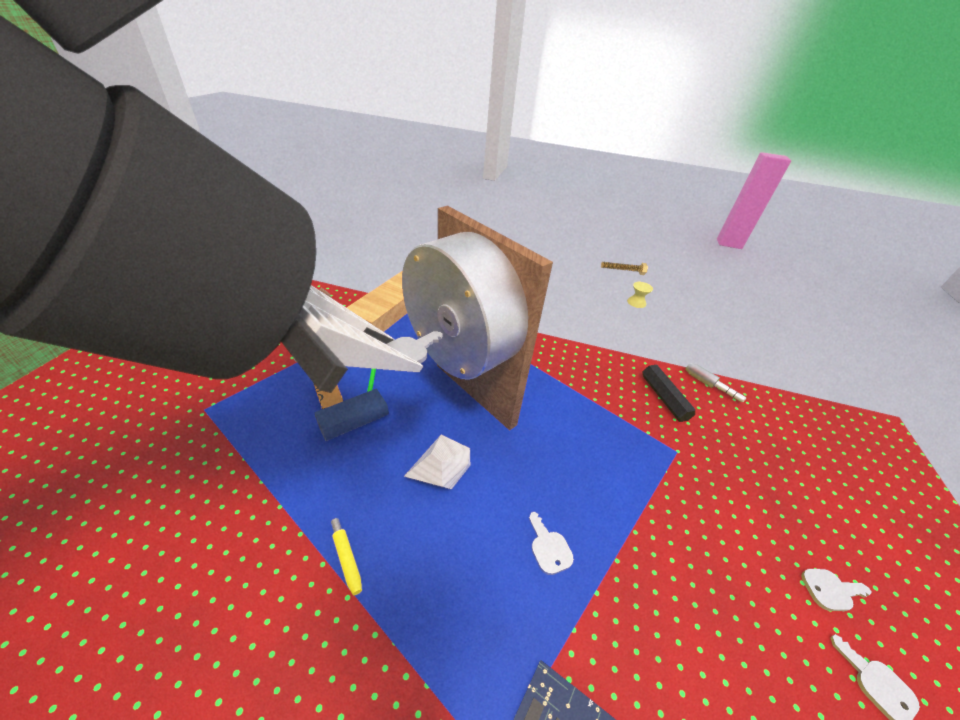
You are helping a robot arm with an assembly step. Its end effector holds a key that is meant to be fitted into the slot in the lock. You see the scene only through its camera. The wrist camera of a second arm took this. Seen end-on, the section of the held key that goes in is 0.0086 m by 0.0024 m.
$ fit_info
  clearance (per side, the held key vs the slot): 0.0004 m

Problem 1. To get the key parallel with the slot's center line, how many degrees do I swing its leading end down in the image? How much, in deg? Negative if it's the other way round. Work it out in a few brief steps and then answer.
Leading end at (441, 334)
30 mm back along its center line: (404, 352)
If it were straight, that would be at (403, 351)
The difference has a component of 1.5 px down in the image
At about 1.59 px/mm, that's 1.5 / 1.59 = 0.9 mm
Its rear end leans asin(0.9 / 30) = 2° that way, so its leading end points up in the image
Answer: 2
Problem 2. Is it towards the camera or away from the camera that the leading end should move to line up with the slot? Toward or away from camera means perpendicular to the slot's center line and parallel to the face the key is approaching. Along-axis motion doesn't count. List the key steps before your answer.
Leading end at (441, 334), slot at (447, 321)
Gap along the axis ≈ 14.9 mm
Pushed straight in, it lands at (458, 326)
Its miss has a component of 7.8 px towards the camera
Scale that way ≈ 0.74 px/mm
Offset = 7.8 / 0.74 = 10.5 mm
Answer: away
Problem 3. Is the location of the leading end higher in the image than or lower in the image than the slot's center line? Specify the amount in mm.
lower, 6.2 mm
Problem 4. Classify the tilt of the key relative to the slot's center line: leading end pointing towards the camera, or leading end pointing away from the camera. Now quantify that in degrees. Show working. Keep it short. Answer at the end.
If it were straight, the key would be seen about 61° from end-on
It's seen about 59° from end-on
Its rear end leans 61 - 59 = 2° towards the camera, so its leading end points away from the camera
Answer: away, 2°
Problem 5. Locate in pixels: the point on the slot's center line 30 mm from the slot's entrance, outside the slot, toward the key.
(412, 337)
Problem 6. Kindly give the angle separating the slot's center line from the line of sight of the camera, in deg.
59°
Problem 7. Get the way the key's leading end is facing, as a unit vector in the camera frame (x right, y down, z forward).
[0.71, -0.43, 0.56]
